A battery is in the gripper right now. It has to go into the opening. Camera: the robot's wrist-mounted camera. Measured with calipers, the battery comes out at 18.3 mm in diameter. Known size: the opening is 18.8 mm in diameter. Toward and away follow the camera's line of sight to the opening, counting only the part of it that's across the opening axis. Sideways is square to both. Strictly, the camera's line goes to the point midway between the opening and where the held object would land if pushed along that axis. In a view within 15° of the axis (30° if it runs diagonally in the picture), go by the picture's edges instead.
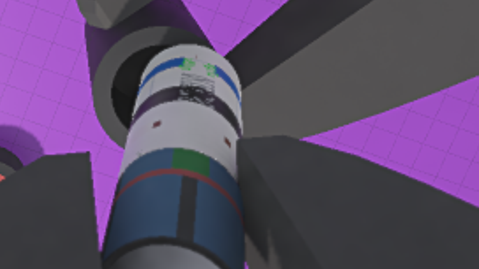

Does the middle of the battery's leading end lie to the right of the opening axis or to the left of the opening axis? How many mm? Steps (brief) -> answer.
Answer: Leading end at (190, 90), opening at (161, 93)
Gap along the axis ≈ 2.1 mm
Pushed straight in, it lands at (188, 87)
Its miss has a component of 27.7 px right
Scale that way ≈ 5.36 px/mm
Offset = 27.7 / 5.36 = 5.2 mm
Final answer: right, 5.2 mm
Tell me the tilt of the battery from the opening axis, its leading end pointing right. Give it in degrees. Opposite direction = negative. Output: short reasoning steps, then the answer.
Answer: Leading end at (190, 90)
50 mm back along its center line: (174, 238)
If it were straight, that would be at (244, 203)
The difference has a component of 78.0 px left
At about 7.58 px/mm, that's 78.0 / 7.58 = 10.3 mm
Its back end leans asin(10.3 / 50) = 12° that way, so its leading end points right
Final answer: 12
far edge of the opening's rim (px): (180, 137)
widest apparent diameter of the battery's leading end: 100 px
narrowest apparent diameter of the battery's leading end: 91 px
